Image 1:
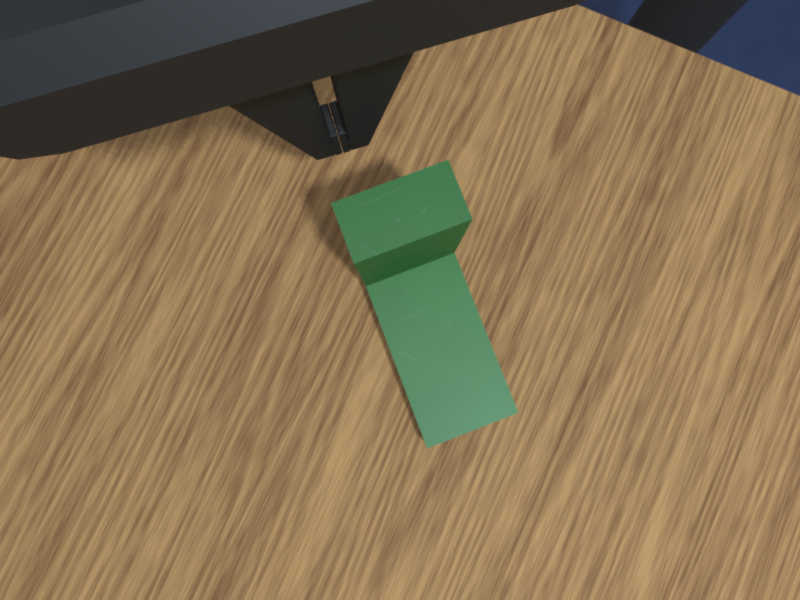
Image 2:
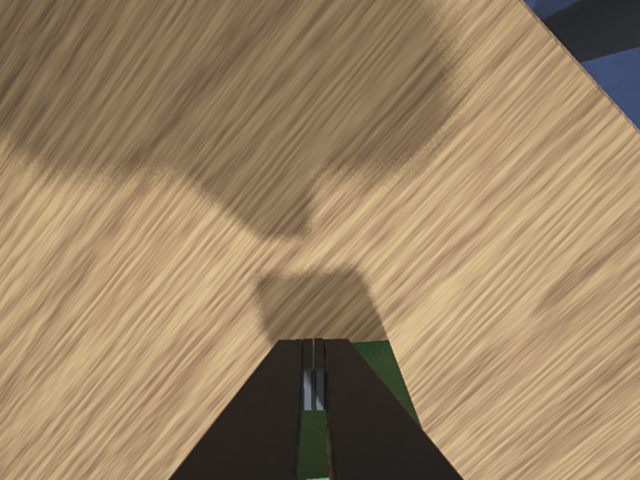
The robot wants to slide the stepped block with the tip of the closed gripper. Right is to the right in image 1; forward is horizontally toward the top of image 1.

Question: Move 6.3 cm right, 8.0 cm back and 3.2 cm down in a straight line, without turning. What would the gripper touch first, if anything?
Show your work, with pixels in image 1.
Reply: Path of the gripper's tip: (338, 138) to (519, 385)
Height above the table: 4.7 cm to 1.5 cm
After 1.8 cm, a finger hits the stepped block at (417, 171).
Answer: The stepped block
